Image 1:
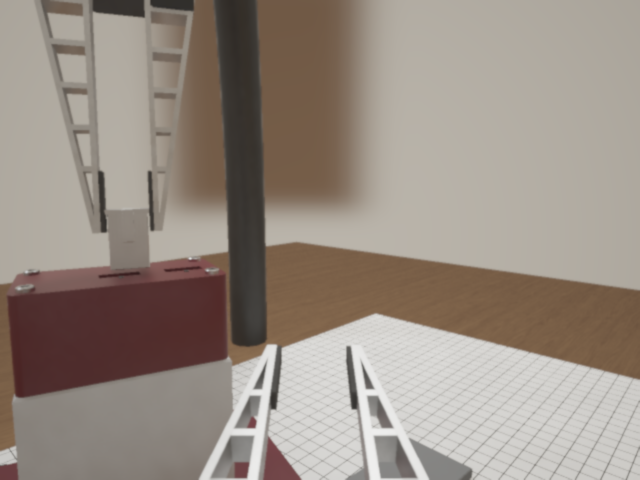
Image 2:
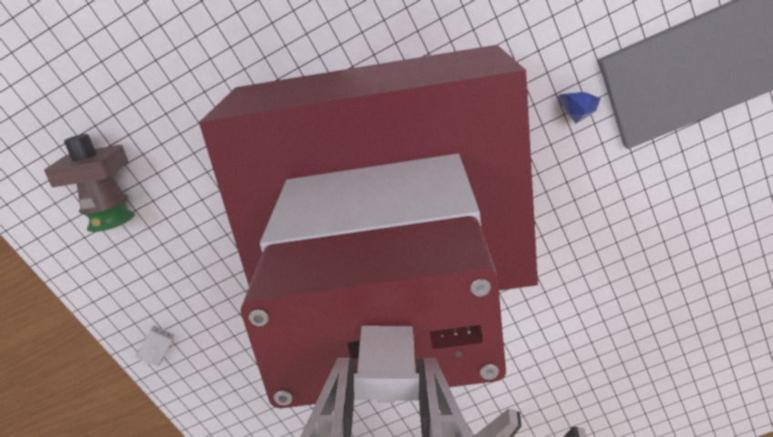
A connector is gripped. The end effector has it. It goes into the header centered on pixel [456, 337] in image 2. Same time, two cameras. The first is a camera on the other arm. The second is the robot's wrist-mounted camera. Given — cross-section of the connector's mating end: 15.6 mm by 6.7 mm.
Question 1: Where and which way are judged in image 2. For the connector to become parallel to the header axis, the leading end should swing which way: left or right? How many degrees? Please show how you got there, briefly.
Leading end at (387, 334)
20 mm back along its center line: (386, 377)
If it were straight, that would be at (387, 379)
The difference has a component of 0.5 px left
At about 3.64 px/mm, that's 0.5 / 3.64 = 0.1 mm
Its back end leans asin(0.1 / 20) = 0° that way
=> 0 degrees
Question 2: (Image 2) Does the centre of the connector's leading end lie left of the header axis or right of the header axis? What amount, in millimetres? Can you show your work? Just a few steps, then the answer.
Leading end at (387, 334), header at (456, 337)
Gap along the axis ≈ 1.6 mm
Pushed straight in, it lands at (387, 331)
Its miss has a component of 68.4 px left
Scale that way ≈ 3.24 px/mm
Offset = 68.4 / 3.24 = 21.1 mm
=> Left, 21.1 mm
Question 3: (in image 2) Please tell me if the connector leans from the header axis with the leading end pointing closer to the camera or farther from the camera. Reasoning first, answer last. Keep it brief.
If it were straight, the connector would be seen about 37° from end-on
It's seen about 34° from end-on
Its back end leans 37 - 34 = 3° closer to the camera, so its leading end points farther from the camera
=> Farther
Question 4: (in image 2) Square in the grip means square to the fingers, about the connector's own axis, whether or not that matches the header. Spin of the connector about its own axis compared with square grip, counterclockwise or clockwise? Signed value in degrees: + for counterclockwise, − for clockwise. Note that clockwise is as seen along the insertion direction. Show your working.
Across its leading end, its midline runs from (361, 334) to (412, 335)
Square in the fingers, that would run from (361, 334) to (412, 335)
So it's rolled about 0°
=> 0
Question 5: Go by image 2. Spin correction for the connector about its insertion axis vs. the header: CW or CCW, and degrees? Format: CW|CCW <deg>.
CCW 9
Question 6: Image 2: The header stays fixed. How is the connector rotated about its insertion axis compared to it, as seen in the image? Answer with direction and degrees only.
clockwise 9 degrees
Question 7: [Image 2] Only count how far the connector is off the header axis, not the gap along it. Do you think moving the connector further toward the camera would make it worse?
Yes
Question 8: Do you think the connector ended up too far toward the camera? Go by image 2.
Yes
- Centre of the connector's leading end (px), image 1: (130, 267)
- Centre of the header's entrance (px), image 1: (183, 269)
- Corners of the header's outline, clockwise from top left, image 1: (163, 269), (199, 266), (203, 268), (166, 272)
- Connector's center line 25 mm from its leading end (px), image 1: (127, 209)
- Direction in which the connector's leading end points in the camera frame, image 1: [0.02, 1.00, 0.10]
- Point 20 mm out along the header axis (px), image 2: (464, 381)
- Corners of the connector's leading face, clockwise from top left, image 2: (361, 325), (412, 325), (412, 344), (361, 343)
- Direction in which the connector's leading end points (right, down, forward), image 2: [0.01, -0.39, 0.92]
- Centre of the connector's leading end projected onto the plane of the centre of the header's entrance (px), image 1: (131, 271)
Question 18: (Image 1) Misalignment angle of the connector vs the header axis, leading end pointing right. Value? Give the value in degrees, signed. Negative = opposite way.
+1
